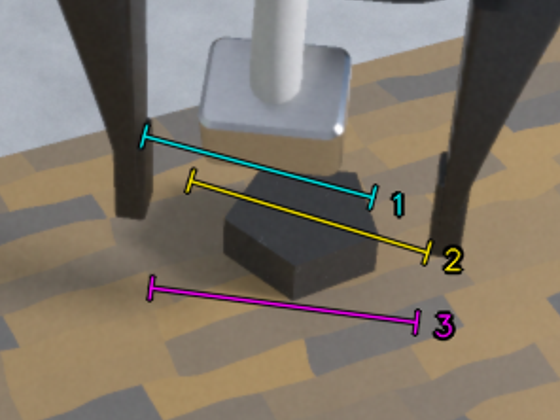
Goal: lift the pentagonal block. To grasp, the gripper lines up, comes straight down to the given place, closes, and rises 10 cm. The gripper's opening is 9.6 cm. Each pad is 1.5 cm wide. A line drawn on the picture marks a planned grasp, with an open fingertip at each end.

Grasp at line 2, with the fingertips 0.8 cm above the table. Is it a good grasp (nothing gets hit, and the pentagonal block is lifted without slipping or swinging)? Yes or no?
Yes
